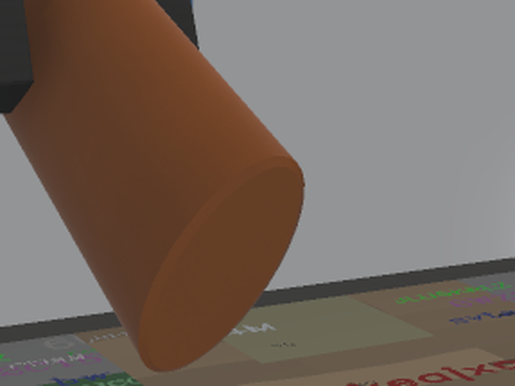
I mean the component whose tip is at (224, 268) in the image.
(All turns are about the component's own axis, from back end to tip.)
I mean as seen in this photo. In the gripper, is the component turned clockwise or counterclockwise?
Clockwise
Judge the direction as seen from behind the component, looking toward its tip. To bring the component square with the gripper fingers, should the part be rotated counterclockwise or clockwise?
Clockwise
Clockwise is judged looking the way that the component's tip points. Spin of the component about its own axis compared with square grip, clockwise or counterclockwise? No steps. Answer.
Counterclockwise
